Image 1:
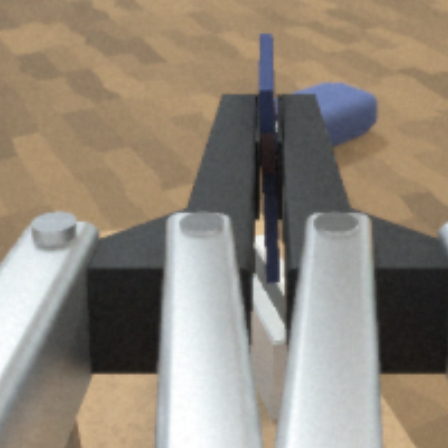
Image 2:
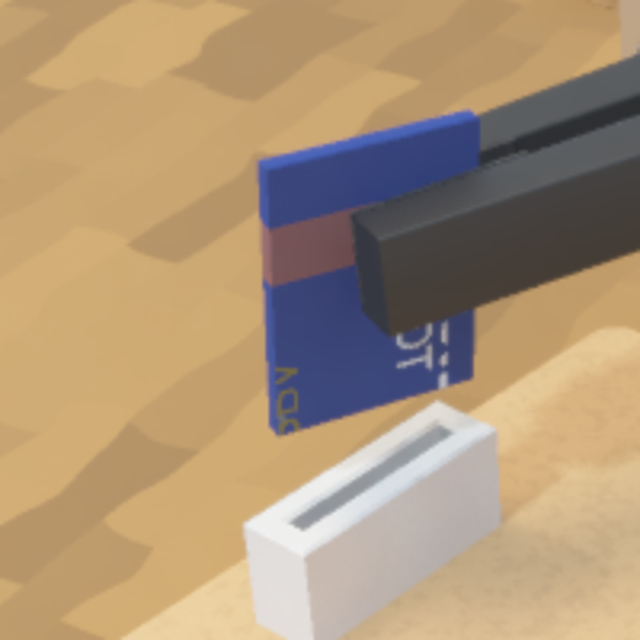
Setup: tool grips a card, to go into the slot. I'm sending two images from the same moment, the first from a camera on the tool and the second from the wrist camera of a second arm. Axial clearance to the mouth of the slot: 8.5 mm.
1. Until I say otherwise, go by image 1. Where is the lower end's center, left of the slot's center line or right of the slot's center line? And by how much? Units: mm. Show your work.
Lower end at (272, 239), slot at (269, 282)
Gap along the axis ≈ 8.5 mm
Pushed straight in, it lands at (271, 285)
Its miss has a component of 2.3 px right
Scale that way ≈ 5.95 px/mm
Offset = 2.3 / 5.95 = 0.4 mm
So: right, 0.4 mm

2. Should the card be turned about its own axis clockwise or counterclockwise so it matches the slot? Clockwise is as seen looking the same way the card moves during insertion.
counterclockwise

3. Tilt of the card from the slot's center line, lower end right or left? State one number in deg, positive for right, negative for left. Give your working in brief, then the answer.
Lower end at (272, 239)
30 mm back along its center line: (266, 71)
If it were straight, that would be at (276, 68)
The difference has a component of 9.9 px left
At about 6.42 px/mm, that's 9.9 / 6.42 = 1.5 mm
Its rear end leans asin(1.5 / 30) = 3° that way, so its lower end points right
So: 3

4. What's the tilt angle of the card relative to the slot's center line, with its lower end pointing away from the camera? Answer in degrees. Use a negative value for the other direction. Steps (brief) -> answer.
If it were straight, the card would be seen about 60° from end-on
It's seen about 57° from end-on
Its rear end leans 60 - 57 = 3° closer to the camera, so its lower end points farther from the camera
So: 3
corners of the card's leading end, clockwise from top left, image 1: (266, 202), (278, 202), (280, 283), (266, 284)
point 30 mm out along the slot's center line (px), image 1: (273, 116)
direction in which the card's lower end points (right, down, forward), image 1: [0.03, 0.95, 0.30]
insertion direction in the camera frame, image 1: [-0.02, 0.97, 0.26]
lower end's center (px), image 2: (373, 404)
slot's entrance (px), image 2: (373, 473)
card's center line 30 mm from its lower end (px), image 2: (370, 155)
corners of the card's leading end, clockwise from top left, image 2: (269, 428), (464, 370), (473, 380), (278, 438)
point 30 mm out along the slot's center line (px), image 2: (352, 231)
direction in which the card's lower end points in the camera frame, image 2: [-0.06, 0.74, 0.67]
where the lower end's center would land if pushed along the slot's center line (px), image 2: (378, 468)

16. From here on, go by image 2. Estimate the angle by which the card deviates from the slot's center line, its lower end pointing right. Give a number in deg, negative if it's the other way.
-4
